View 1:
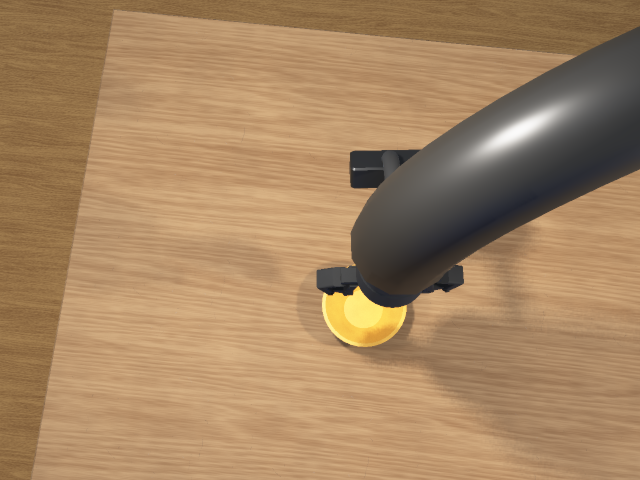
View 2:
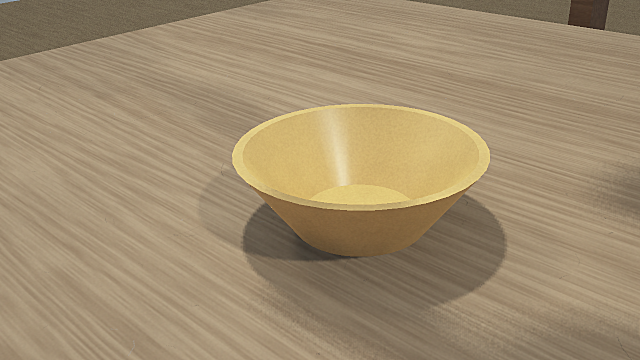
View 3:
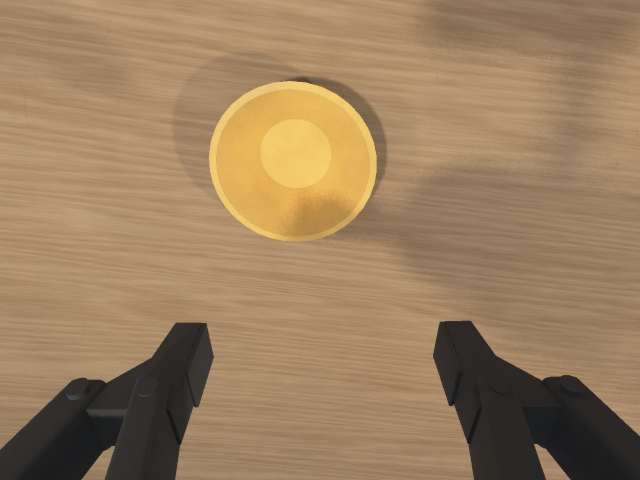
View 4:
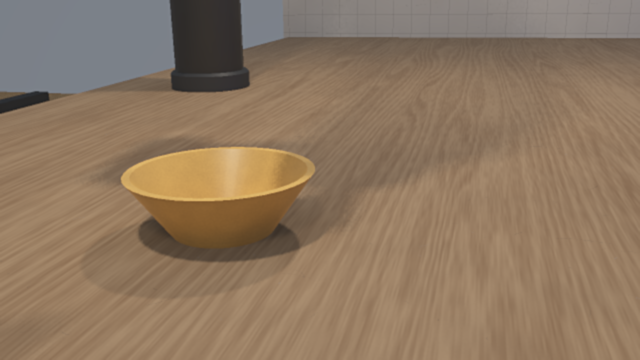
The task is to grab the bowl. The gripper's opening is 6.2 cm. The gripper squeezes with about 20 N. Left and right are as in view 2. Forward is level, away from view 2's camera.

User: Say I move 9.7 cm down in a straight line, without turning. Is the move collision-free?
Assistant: Yes.
